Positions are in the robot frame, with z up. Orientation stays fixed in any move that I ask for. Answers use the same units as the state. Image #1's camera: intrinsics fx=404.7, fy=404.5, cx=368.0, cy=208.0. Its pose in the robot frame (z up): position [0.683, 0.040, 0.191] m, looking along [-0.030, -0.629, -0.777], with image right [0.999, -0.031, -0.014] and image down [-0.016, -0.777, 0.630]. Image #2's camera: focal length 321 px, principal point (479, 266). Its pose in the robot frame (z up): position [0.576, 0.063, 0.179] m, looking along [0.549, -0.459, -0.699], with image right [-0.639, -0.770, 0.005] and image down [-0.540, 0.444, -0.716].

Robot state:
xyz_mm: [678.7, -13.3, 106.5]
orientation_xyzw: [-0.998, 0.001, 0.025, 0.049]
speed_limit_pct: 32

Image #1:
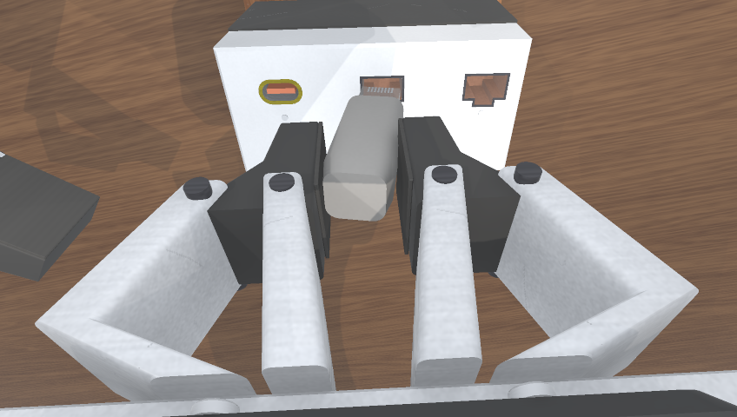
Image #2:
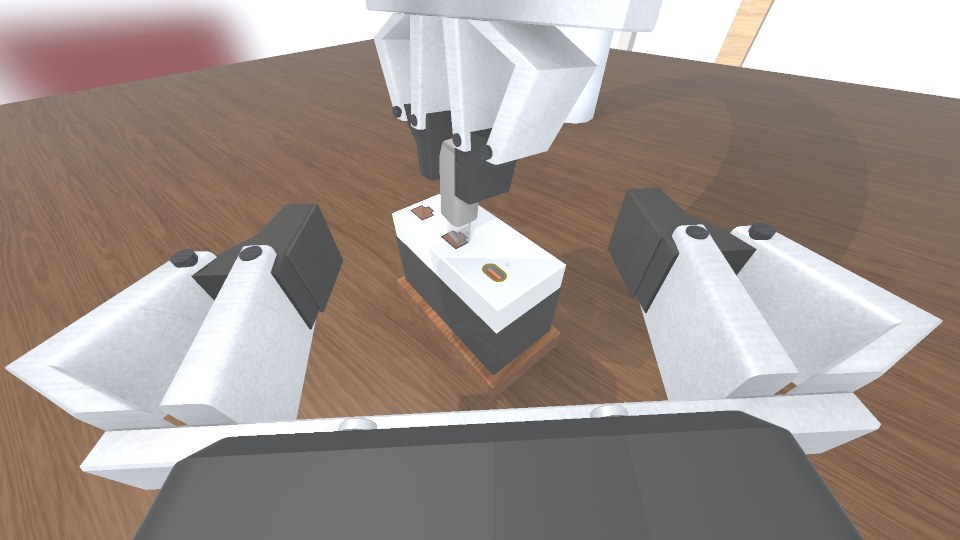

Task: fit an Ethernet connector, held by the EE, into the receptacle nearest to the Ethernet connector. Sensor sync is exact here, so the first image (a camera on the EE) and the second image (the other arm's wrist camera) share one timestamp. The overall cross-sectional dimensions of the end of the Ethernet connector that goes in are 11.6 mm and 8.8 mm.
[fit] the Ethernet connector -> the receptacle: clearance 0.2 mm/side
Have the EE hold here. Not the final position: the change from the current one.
[0.0, 0.0, 0.0]

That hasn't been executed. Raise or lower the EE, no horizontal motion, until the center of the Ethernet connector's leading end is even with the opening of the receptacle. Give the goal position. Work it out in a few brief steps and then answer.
Now at [678.7, -13.3, 106.5]
Move by [0.0, 0.0, -0.8]
x: 678.7 + 0.0 = 678.7
y: -13.3 + 0.0 = -13.3
z: 106.5 - 0.8 = 105.7
Final answer: [678.7, -13.3, 105.7]
